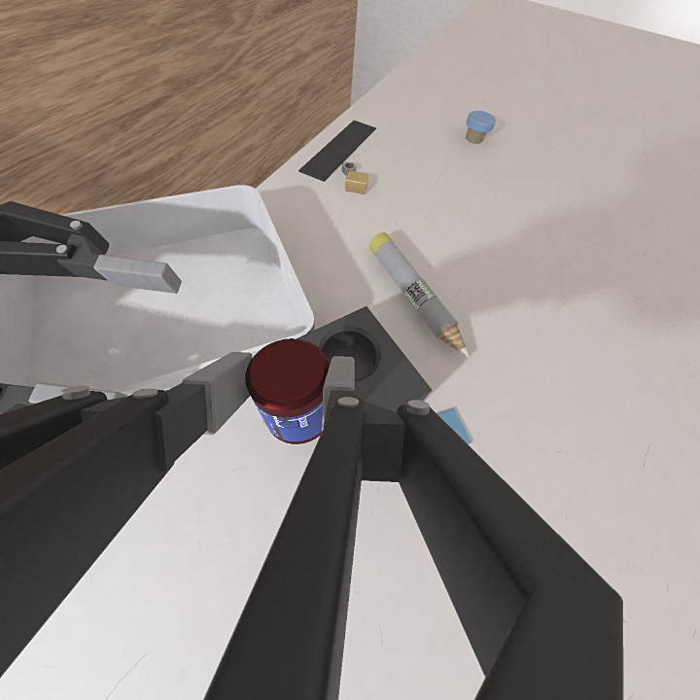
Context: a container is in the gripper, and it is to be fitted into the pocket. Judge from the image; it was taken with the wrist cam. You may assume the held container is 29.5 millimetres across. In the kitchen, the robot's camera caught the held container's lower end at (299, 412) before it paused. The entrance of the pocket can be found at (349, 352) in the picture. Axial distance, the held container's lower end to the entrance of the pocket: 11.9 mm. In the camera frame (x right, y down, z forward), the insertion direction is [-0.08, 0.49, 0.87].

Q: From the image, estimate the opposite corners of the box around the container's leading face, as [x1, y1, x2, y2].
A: [270, 387, 328, 440]
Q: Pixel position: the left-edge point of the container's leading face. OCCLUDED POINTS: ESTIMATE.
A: (271, 412)
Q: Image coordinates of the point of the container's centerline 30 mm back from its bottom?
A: (290, 379)
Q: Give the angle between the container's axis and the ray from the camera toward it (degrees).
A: 25°
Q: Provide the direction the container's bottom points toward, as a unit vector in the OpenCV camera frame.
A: [-0.02, 0.58, 0.82]
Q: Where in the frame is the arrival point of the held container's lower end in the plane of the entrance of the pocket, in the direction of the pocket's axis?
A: (301, 420)
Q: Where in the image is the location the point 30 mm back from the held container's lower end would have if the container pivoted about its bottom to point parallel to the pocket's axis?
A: (294, 387)
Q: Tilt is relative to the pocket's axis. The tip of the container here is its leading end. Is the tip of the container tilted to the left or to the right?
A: The tip is tilted to the right.
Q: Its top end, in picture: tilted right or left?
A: left
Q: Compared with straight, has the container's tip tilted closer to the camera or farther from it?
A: Closer to the camera.
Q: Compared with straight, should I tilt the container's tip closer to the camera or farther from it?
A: Farther from the camera.
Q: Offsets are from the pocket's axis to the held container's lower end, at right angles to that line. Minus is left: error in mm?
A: -23.1 mm
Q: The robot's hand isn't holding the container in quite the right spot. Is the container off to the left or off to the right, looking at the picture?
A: It's off to the left.
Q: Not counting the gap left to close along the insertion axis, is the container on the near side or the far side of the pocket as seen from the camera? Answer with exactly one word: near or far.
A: near
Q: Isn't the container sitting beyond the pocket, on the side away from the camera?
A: No
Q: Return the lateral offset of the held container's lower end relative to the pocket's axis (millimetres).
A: 44.9 mm
